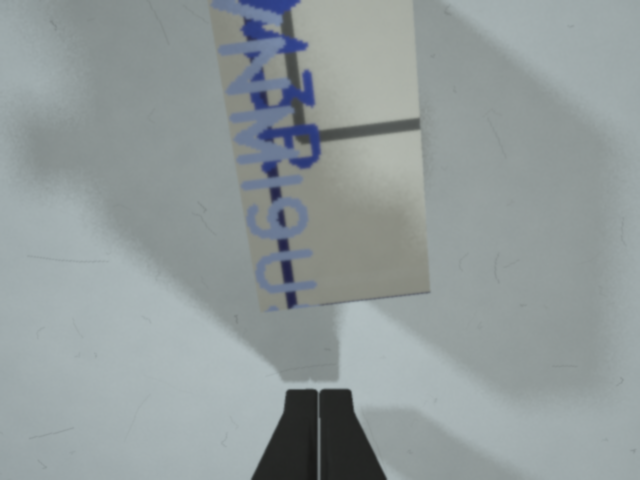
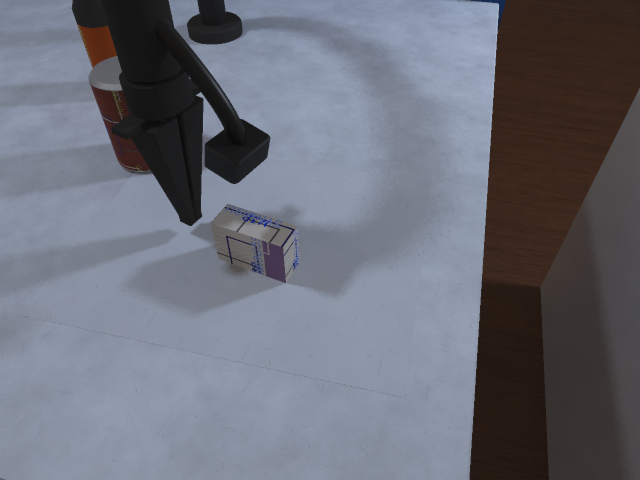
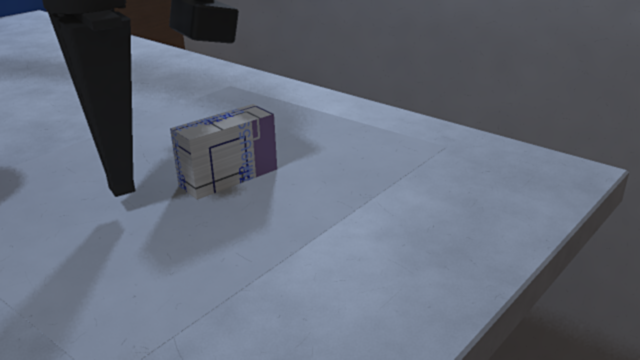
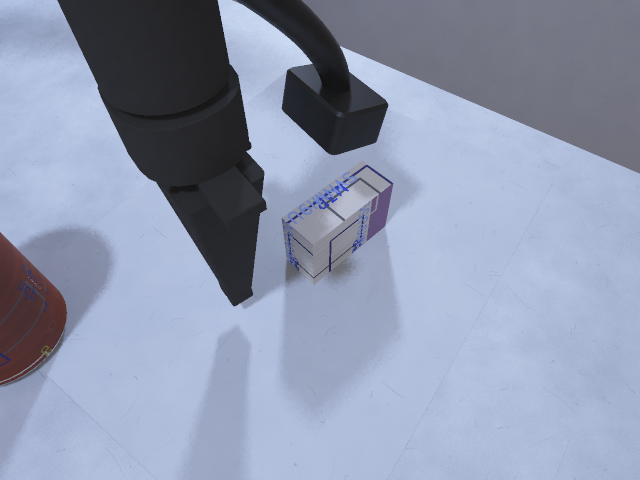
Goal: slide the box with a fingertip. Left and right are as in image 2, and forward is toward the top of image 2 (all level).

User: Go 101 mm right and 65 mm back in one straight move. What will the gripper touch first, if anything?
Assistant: The box
